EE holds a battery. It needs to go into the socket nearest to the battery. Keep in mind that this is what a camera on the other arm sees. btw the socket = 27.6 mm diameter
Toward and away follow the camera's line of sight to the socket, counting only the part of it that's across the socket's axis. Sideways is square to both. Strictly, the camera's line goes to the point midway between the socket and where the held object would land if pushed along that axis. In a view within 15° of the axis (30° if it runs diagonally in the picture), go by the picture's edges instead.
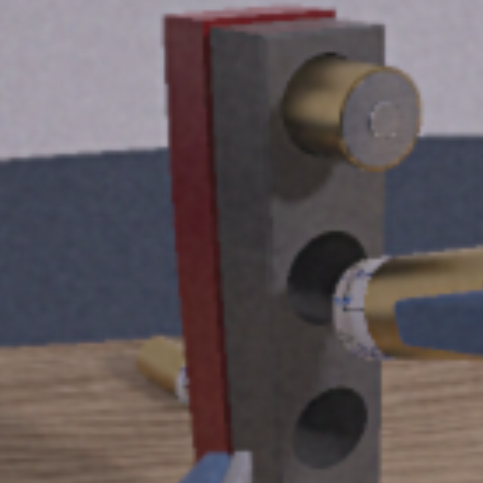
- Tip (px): (371, 309)
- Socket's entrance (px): (328, 278)
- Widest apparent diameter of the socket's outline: 99 px
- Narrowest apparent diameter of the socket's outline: 75 px
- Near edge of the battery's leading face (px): (334, 292)
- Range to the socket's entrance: 25.0 cm
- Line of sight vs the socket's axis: 39.9°
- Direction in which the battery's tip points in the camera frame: [-0.64, 0.05, 0.76]
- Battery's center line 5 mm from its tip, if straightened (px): (383, 316)
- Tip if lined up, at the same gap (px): (378, 304)
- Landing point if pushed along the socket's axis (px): (321, 283)
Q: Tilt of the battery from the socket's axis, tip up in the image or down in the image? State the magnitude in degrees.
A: Down, 19.8°
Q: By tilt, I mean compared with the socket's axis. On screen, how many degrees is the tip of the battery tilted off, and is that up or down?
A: 19.8°, down
